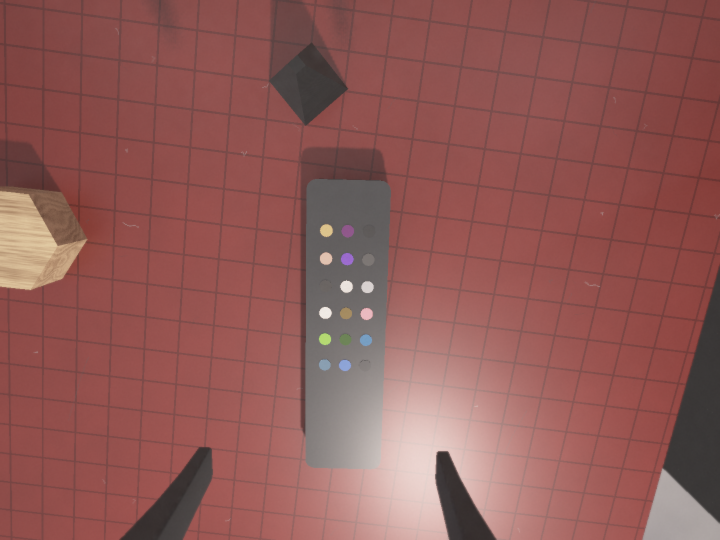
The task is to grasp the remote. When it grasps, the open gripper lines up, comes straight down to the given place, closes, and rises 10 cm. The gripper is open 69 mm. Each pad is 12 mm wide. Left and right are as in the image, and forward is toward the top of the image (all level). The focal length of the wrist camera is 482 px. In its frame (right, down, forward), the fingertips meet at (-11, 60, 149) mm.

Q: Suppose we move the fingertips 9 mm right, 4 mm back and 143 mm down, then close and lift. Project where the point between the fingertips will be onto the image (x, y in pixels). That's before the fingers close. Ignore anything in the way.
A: (357, 329)

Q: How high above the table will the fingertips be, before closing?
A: 11 mm

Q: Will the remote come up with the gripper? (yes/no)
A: yes

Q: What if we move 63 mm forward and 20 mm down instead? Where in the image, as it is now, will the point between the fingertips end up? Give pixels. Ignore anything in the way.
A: (326, 251)

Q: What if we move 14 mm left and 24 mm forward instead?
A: (277, 389)

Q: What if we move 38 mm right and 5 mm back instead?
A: (446, 477)

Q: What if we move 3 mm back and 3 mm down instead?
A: (324, 466)
